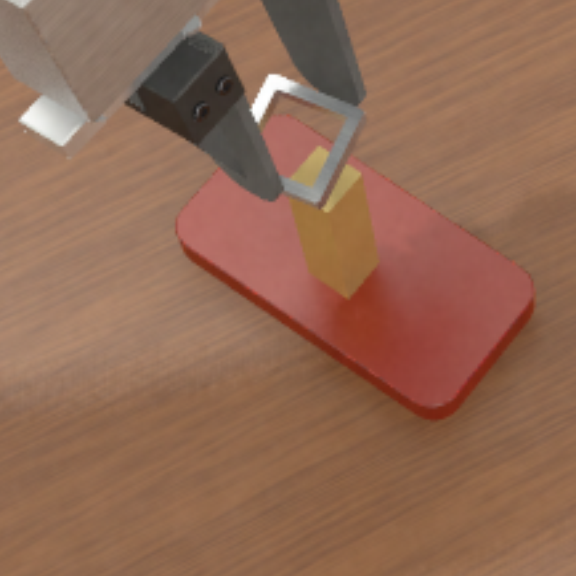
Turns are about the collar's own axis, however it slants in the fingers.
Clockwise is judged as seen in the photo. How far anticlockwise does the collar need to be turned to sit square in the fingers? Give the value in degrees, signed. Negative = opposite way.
-11
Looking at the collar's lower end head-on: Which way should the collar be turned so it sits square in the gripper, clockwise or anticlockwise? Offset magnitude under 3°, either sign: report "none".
Anticlockwise
